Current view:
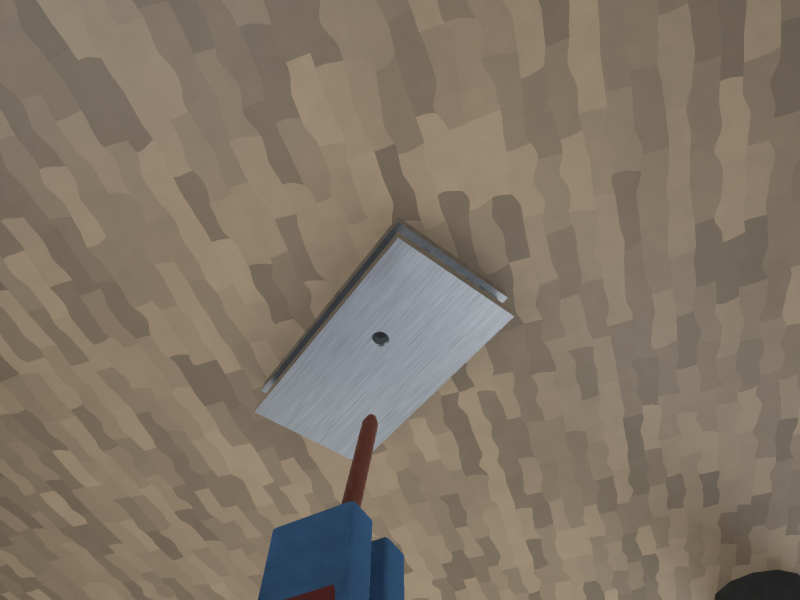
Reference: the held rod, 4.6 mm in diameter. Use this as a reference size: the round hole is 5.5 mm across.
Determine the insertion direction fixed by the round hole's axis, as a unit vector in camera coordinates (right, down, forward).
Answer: [0.00, -0.53, 0.85]
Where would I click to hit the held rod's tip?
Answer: [371, 417]
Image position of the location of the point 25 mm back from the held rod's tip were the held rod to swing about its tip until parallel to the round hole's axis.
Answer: [367, 491]
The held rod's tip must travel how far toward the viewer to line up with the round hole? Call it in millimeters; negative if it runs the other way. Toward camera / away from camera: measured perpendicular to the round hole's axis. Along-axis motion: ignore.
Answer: -2.4
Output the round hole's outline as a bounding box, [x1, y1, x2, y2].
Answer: [372, 332, 387, 345]
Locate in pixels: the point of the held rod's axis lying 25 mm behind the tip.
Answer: [355, 484]
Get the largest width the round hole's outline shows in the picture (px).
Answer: 15 px
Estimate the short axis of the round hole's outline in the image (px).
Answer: 12 px
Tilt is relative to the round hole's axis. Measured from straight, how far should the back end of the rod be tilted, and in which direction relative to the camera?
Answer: 5.0°, away from the camera
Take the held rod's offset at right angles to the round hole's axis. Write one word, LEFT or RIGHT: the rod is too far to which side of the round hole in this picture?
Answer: LEFT
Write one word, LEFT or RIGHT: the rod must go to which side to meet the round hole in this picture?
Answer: RIGHT
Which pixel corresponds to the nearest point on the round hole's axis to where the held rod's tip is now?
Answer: [376, 424]
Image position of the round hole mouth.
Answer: [379, 339]
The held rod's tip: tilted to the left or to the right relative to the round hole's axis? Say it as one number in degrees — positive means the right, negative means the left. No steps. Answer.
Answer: 6.7
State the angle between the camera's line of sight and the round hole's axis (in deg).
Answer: 36.6°
